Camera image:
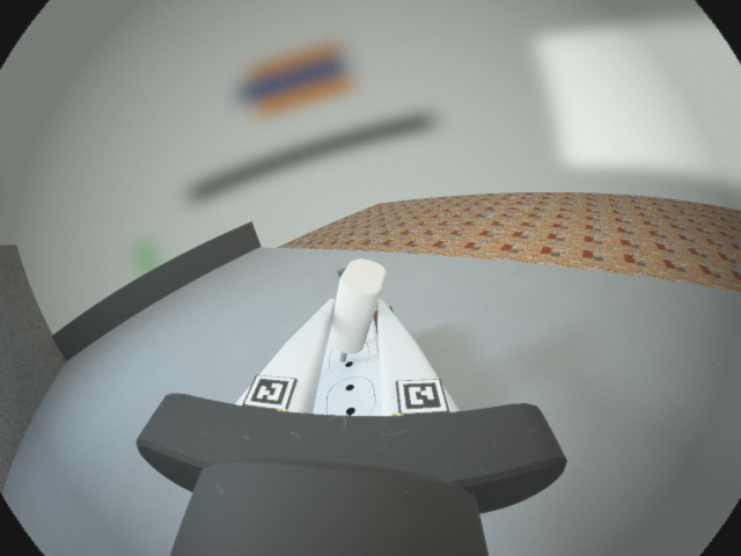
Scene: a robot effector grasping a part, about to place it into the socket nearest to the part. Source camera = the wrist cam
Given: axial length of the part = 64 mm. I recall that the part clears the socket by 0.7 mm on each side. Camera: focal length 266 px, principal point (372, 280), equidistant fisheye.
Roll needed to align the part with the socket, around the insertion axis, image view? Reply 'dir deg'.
ccw 17

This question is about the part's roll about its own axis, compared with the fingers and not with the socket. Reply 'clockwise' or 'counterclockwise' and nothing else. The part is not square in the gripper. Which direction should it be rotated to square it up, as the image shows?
counterclockwise

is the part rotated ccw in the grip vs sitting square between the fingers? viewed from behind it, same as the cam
no

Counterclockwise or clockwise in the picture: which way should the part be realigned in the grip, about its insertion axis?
counterclockwise

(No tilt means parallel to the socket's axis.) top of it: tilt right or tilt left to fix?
left

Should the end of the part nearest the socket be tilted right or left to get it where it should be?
right

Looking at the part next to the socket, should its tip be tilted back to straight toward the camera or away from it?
Its tip should be tilted back toward the camera.

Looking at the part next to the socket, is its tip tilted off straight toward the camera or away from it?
Its tip is tilted off away from the camera.

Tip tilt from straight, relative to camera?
18° away from the camera.
